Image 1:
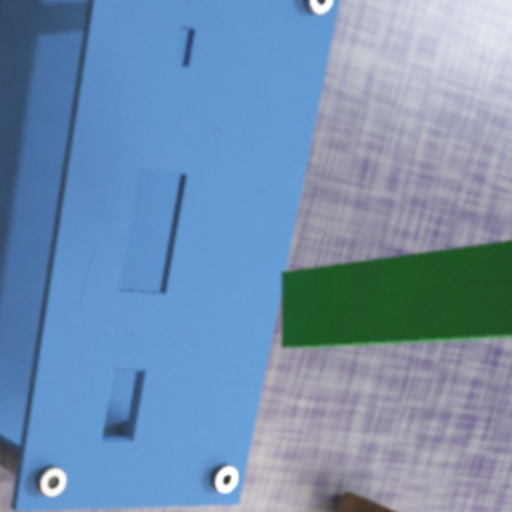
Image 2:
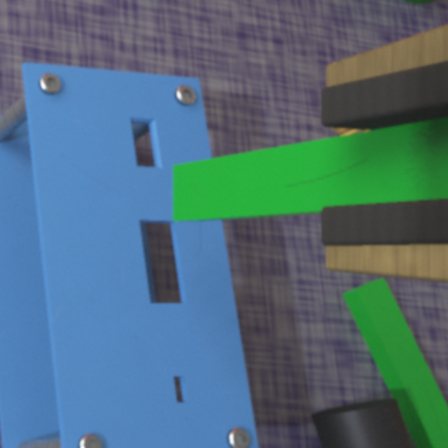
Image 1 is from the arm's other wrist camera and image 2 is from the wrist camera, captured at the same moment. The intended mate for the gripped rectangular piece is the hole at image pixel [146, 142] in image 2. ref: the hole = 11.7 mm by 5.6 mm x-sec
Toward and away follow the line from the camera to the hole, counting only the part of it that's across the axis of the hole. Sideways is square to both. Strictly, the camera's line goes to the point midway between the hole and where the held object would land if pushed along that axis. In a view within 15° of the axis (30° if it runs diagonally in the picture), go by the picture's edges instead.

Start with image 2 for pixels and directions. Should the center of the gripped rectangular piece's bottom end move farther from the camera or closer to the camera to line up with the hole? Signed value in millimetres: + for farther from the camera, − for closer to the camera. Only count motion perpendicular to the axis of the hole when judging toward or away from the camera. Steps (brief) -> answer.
Image 2: tip at (183, 193), hole at (146, 142)
Image 1: tip at (292, 310), hole at (123, 405)
Let g be the gap along the axis, d the offset away from image 2's camera, and s the offset downward in image 2
s ≈ 13.7 mm
In image 2 it looks 0.3 mm out along the axis: 0.65 g + 0.76 d - 0.04 s = 0.3
In image 1 it looks 17.0 mm out along the axis: 0.62 g - 0.53 d - 0.58 s = 17.0
Solving: g = 23.8 mm, d = -19.2 mm
=> +19.2
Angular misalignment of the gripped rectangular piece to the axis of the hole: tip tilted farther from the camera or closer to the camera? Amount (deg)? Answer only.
Farther, 8°
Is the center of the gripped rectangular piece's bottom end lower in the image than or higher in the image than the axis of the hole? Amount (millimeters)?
Lower, 13.7 mm
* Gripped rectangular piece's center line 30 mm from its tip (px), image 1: (468, 294)
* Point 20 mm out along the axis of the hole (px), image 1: (197, 439)
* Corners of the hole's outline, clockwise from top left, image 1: (115, 371), (142, 372), (130, 438), (103, 438)
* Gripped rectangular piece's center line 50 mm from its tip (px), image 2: (396, 168)
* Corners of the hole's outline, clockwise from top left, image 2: (132, 119), (153, 121), (159, 166), (139, 165)
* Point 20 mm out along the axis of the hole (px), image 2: (199, 108)
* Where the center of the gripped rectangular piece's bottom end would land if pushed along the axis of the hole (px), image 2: (119, 226)
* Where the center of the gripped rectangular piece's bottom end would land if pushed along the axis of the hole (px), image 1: (193, 285)
